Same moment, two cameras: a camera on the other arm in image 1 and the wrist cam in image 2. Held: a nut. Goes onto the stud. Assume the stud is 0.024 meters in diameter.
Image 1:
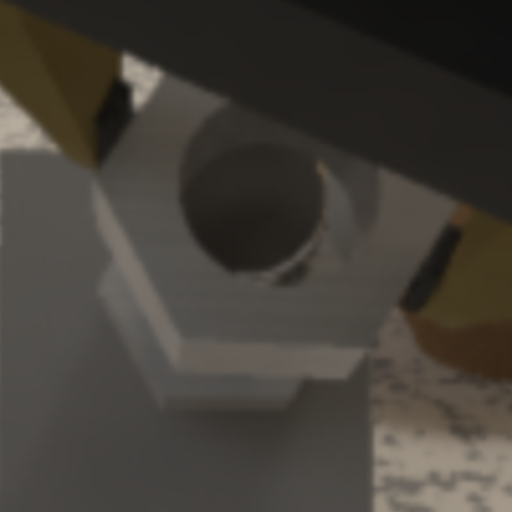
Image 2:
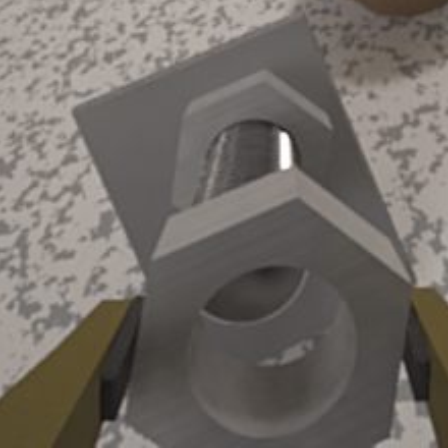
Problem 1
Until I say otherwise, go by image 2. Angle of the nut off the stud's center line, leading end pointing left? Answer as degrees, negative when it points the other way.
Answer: 1
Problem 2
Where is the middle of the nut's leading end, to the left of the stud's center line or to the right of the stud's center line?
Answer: Right
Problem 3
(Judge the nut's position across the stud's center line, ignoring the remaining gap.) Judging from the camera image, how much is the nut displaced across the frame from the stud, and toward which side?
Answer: 4.9 mm toward the right
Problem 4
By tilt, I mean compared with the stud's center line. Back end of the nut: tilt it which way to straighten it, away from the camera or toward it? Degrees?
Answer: Away from the camera, 3°
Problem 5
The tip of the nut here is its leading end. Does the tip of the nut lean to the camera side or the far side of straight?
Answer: It leans to the far side, by 3°.
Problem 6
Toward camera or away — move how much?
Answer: 4.3 mm toward the camera.
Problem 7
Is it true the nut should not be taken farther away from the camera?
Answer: Yes
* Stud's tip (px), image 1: (244, 194)
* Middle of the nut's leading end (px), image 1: (265, 232)
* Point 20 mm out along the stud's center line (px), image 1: (252, 152)
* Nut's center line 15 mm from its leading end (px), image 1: (275, 199)
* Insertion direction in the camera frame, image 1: [-0.03, 0.11, 0.99]
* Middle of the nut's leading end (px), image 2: (271, 293)
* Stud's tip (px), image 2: (244, 261)
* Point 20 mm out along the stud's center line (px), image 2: (240, 316)
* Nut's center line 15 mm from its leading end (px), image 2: (272, 333)
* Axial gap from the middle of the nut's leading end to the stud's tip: 3.3 mm
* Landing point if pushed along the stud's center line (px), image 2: (271, 285)
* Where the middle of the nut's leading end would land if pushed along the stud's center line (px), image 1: (263, 238)
